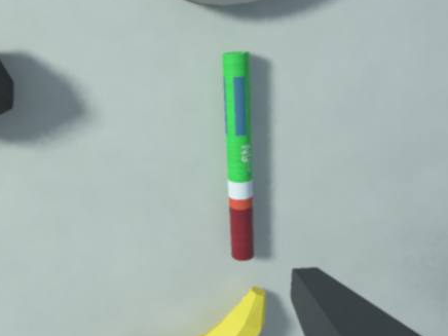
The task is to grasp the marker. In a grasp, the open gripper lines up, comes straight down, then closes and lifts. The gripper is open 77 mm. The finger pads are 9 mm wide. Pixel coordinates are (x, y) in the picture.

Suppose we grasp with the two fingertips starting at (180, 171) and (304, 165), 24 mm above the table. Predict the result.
The fingers miss it, and close on air.
